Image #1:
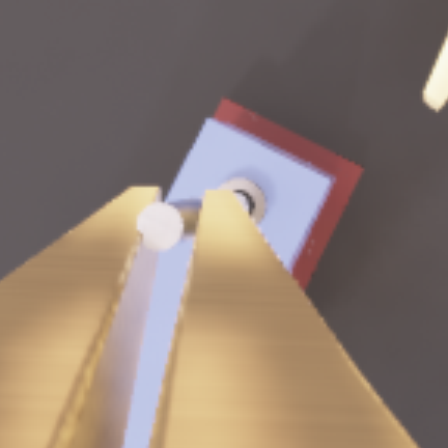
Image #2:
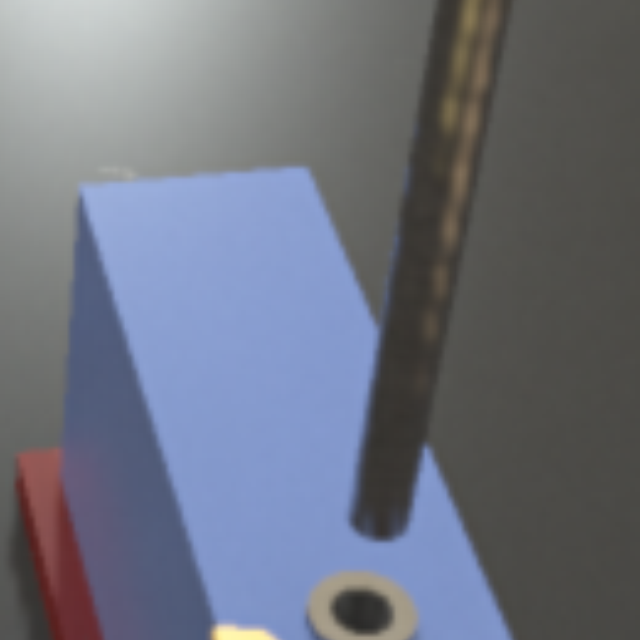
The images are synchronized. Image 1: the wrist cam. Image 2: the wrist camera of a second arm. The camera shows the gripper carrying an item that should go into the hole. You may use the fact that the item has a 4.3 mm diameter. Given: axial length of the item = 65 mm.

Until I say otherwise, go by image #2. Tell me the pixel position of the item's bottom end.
(378, 518)
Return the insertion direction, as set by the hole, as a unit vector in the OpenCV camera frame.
[-0.04, 0.78, 0.62]
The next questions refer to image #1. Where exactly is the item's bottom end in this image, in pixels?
(233, 207)
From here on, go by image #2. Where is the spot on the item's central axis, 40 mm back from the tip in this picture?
(467, 38)
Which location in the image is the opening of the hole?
(362, 611)
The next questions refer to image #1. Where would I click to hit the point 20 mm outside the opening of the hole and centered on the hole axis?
(224, 210)
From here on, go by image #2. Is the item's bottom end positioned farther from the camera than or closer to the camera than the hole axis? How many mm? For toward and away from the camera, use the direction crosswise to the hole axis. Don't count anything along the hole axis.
0.0 mm
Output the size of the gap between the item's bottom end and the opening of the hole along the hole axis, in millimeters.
9.3 mm
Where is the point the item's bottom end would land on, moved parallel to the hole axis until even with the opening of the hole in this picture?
(361, 611)
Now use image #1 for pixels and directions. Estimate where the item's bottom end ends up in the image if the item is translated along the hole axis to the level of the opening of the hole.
(239, 205)
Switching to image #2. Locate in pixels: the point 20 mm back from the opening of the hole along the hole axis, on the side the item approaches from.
(399, 403)
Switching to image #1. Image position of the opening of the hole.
(239, 205)
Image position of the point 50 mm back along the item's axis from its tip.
(182, 220)
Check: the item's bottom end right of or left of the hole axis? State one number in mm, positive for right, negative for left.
0.1
